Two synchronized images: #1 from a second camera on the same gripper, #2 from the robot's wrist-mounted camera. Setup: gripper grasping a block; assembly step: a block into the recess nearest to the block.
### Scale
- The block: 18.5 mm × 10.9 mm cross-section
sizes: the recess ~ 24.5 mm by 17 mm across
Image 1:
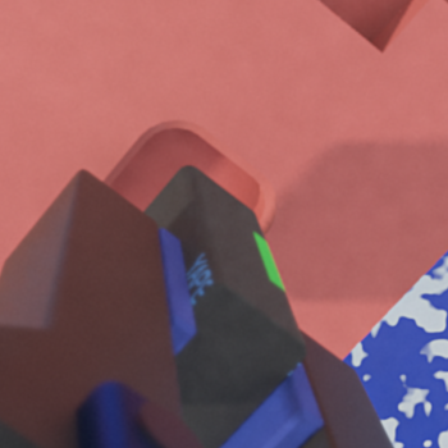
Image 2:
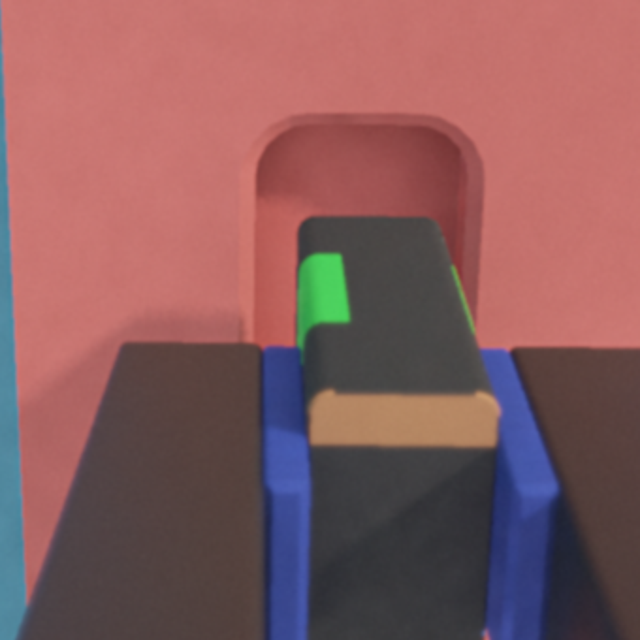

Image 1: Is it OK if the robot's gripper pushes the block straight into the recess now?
Yes. It's lined up and straight, so guide it straight in.
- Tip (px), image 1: (171, 249)
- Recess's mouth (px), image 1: (160, 236)
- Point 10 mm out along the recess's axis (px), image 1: (163, 267)
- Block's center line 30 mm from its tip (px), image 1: (191, 373)
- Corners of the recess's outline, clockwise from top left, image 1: (170, 115), (281, 201), (150, 349), (42, 270)
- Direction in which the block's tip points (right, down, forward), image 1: [0.02, -0.35, 0.94]
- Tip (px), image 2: (365, 329)
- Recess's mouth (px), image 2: (359, 276)
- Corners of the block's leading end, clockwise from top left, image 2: (296, 214), (442, 215), (430, 439), (292, 438)
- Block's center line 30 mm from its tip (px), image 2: (394, 512)
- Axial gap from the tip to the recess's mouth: 8 mm
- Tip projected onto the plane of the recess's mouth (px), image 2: (358, 295)
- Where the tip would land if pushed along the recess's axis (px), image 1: (168, 226)
